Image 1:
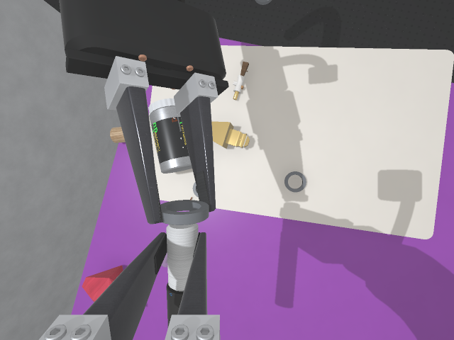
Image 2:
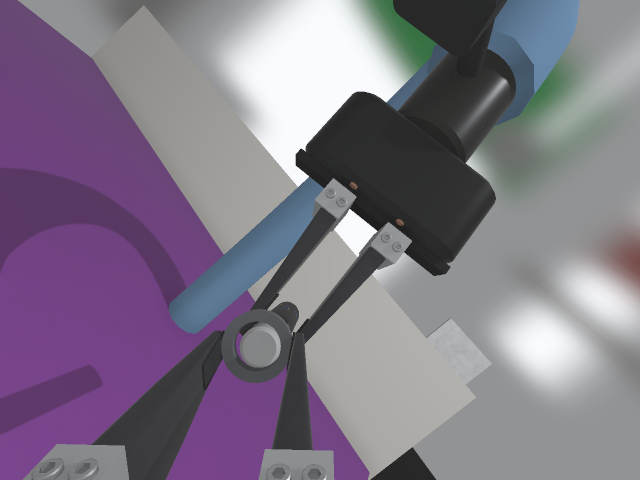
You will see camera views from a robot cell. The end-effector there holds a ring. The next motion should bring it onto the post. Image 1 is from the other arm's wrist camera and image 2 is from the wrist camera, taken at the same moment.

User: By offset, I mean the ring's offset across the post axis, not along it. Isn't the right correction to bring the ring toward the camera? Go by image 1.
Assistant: No
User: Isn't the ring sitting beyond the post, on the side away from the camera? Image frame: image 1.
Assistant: No
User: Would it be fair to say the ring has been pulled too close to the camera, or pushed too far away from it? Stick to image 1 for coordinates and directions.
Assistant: pulled
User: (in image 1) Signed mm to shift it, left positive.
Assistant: 1.0 mm
